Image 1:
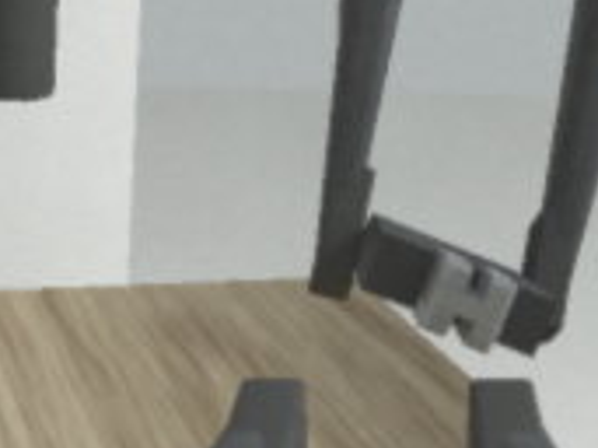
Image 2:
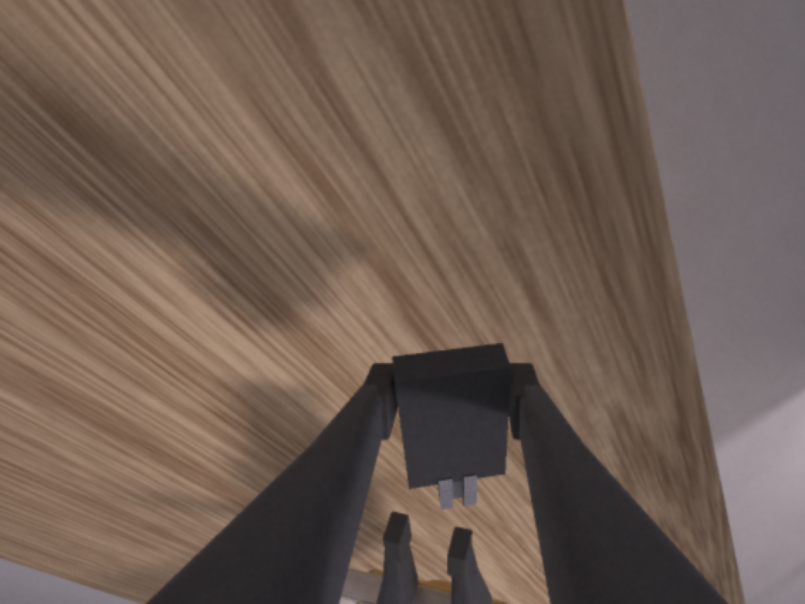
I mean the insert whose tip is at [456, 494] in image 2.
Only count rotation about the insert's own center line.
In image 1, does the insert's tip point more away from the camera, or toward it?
Toward
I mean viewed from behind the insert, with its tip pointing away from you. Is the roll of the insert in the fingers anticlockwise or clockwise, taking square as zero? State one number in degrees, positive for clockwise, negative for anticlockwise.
-9.6
